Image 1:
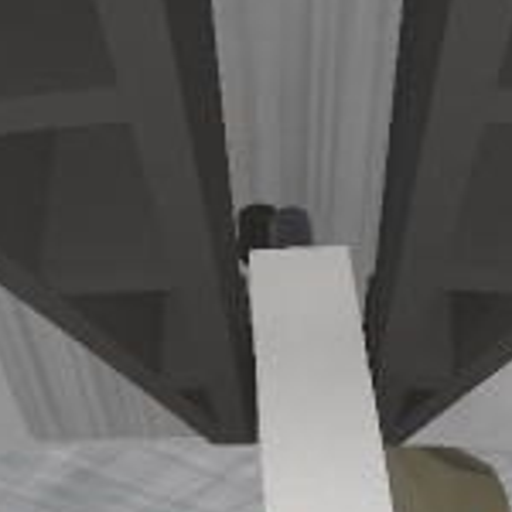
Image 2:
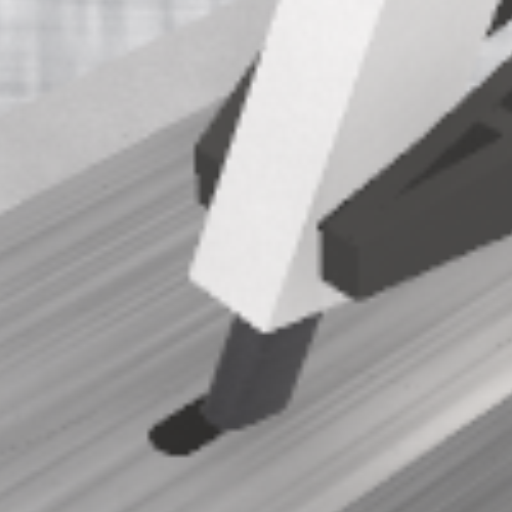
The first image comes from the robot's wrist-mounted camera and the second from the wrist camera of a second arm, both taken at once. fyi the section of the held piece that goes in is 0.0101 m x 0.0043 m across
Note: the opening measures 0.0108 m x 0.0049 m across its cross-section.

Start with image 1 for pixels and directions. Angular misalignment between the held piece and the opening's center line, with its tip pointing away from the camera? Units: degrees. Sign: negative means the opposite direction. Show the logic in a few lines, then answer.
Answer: Tip at (290, 242)
30 mm back along its center line: (311, 431)
If it were straight, that would be at (289, 474)
The difference has a component of 36.8 px toward the camera
At about 5.78 px/mm, that's 36.8 / 5.78 = 6.4 mm
Its rear end leans asin(6.4 / 30) = 12° that way, so its tip points away from the camera
So: 12
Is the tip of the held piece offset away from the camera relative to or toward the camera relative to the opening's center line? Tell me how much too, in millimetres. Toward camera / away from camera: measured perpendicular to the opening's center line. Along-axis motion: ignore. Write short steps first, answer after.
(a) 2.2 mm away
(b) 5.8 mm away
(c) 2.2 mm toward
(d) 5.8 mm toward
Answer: Image 1: tip at (290, 242), opening at (259, 237)
Image 2: tip at (244, 408), opening at (198, 423)
Let g be the gap along the axis, d the offset away from image 1's camera, and s the offset to the right in image 1
s ≈ 3.4 mm
In image 1 it looks 0.5 mm out along the axis: 0.72 g + 0.7 d - 0.01 s = 0.5
In image 2 it looks 1.8 mm out along the axis: 0.75 g - 0.5 d - 0.43 s = 1.8
Solving: g = 2.9 mm, d = -2.2 mm
So: c
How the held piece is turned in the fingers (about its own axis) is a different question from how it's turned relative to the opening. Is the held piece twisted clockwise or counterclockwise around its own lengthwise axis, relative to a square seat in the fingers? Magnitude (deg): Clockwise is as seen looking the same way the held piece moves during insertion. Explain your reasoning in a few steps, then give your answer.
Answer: Across its tip, its midline runs from (271, 243) to (309, 241)
Square in the fingers, that would run from (271, 243) to (309, 241)
So it's rolled about 0°
So: 0°
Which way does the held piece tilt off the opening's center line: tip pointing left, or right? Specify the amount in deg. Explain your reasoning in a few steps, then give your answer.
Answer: Tip at (290, 242)
30 mm back along its center line: (311, 431)
If it were straight, that would be at (289, 474)
The difference has a component of 19.8 px right
At about 11.17 px/mm, that's 19.8 / 11.17 = 1.8 mm
Its rear end leans asin(1.8 / 30) = 3° that way, so its tip points left
So: 3° left
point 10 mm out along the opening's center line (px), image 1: (257, 302)
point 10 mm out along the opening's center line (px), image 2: (208, 338)
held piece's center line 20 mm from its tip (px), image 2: (311, 222)
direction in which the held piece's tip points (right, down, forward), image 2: [-0.27, 0.78, 0.57]
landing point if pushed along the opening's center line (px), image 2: (241, 432)
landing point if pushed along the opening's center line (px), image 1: (290, 224)
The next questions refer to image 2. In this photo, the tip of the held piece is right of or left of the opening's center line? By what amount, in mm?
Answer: 3.9 mm right
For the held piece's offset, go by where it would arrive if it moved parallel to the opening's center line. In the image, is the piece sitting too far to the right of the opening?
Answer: Yes
